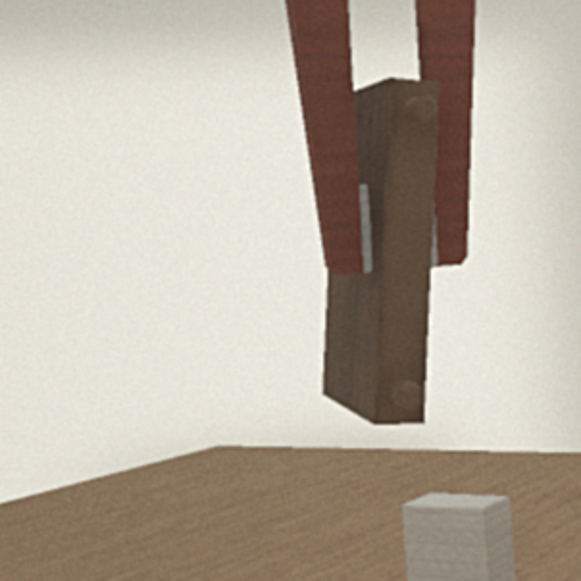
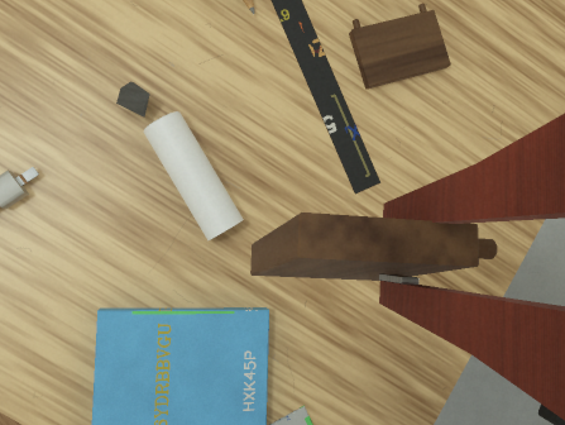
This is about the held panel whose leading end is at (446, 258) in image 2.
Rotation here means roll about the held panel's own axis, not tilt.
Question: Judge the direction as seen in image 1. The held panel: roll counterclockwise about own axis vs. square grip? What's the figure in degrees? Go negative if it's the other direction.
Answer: -6.0

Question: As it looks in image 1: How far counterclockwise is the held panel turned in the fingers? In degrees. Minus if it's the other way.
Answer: -6.0

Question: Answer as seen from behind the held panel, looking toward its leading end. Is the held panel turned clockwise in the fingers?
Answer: No

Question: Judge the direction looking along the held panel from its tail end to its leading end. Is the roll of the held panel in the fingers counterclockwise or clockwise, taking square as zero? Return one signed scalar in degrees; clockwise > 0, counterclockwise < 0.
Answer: -6.0
